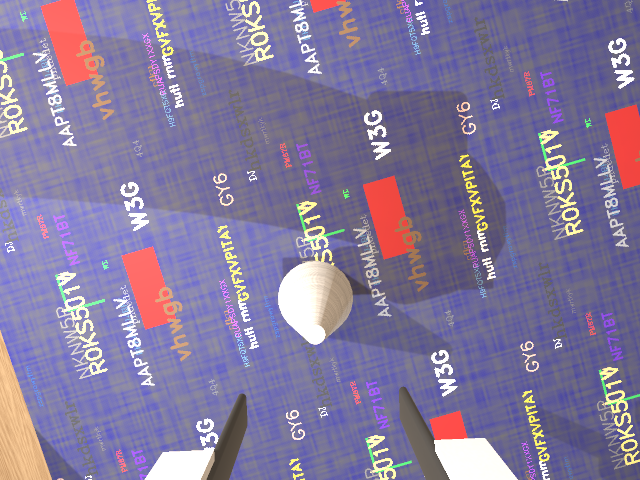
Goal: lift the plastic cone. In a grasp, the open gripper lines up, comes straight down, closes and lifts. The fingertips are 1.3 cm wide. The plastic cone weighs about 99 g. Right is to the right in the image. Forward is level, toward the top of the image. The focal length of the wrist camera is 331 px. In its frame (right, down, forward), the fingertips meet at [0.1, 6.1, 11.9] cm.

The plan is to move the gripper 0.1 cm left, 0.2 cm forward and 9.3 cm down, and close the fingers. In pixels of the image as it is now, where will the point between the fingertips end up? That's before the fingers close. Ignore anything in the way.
[319, 324]

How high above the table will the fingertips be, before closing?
6.1 cm

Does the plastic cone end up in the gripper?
Yes

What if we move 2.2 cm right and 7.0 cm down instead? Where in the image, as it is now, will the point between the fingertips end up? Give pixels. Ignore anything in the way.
[359, 339]

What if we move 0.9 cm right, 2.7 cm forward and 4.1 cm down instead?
[340, 305]
